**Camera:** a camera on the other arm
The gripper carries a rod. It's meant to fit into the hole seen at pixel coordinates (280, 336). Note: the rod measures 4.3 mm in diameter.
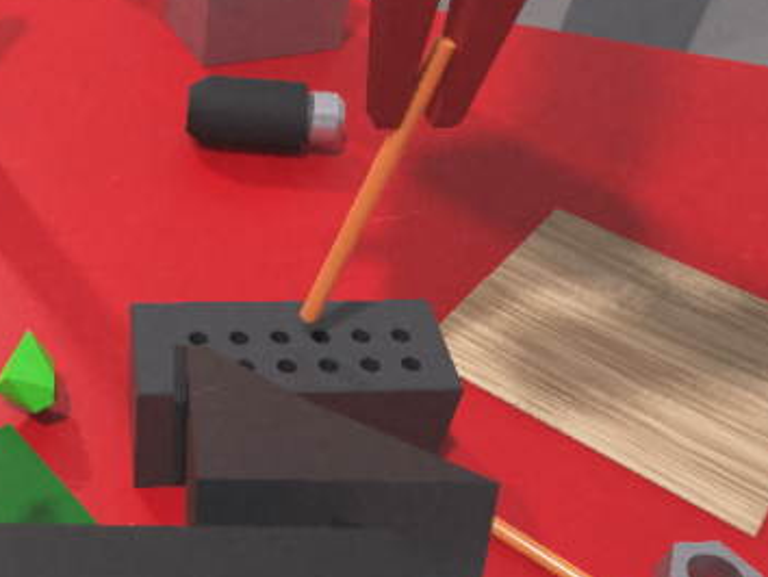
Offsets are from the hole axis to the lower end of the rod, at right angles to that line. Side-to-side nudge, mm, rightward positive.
-5.5 mm
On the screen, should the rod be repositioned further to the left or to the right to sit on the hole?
It should be repositioned further to the left.
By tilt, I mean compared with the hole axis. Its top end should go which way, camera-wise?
Toward the camera.
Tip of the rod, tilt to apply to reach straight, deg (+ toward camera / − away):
-5°
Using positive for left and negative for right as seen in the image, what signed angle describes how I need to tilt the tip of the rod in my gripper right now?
-12°
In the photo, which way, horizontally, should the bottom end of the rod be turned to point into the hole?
Right
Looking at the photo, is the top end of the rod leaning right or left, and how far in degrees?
Right, 12°
